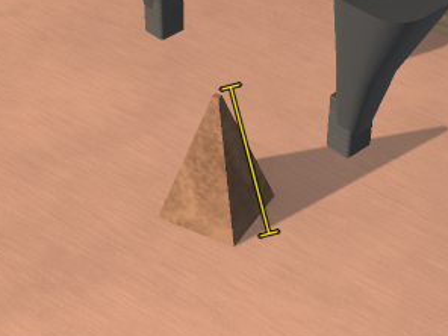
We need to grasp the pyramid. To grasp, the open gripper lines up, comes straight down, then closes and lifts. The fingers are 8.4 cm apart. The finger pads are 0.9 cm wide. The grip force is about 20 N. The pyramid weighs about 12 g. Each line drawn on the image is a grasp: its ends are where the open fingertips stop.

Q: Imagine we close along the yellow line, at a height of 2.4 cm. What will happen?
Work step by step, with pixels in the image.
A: Open fingertips: (230, 87) and (268, 233)
Way in: clear.
The fingers overlap it by 1.4 cm from their tips.
They meet a corner or a slope.
That's too steep for friction to hold.
Answer: It slips out as the fingers close.
